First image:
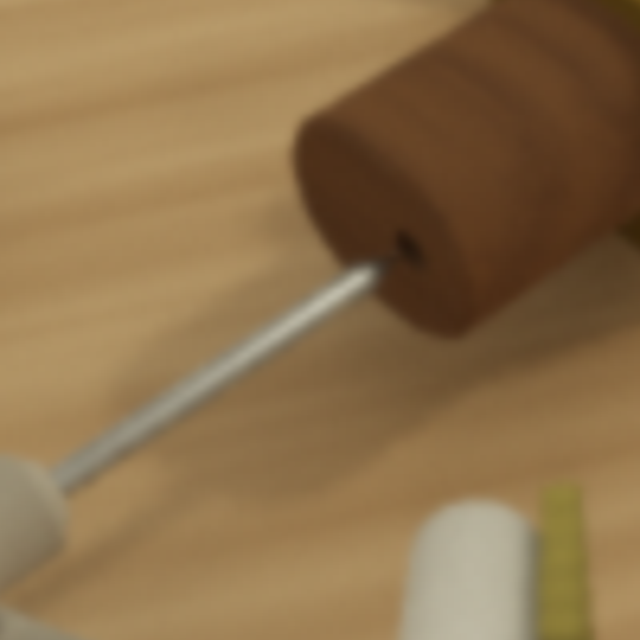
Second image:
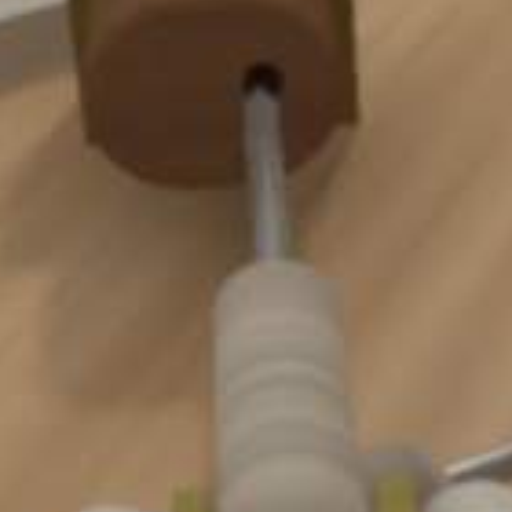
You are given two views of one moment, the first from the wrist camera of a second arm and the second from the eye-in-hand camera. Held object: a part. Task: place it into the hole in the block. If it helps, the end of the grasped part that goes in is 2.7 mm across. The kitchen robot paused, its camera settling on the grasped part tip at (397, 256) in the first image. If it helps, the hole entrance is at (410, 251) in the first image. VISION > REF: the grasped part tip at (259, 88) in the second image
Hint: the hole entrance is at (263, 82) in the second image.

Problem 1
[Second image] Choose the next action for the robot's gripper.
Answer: It's lined up and straight, so slide it straight in.
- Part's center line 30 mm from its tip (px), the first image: (103, 454)
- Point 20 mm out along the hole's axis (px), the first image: (219, 379)
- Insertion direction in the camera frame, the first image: [0.73, -0.48, 0.50]
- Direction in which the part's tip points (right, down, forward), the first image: [0.73, -0.48, 0.49]
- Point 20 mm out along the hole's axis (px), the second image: (271, 189)
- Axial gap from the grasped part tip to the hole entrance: 1.1 mm
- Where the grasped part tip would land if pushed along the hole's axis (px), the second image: (258, 82)
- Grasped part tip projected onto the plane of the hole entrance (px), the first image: (407, 249)
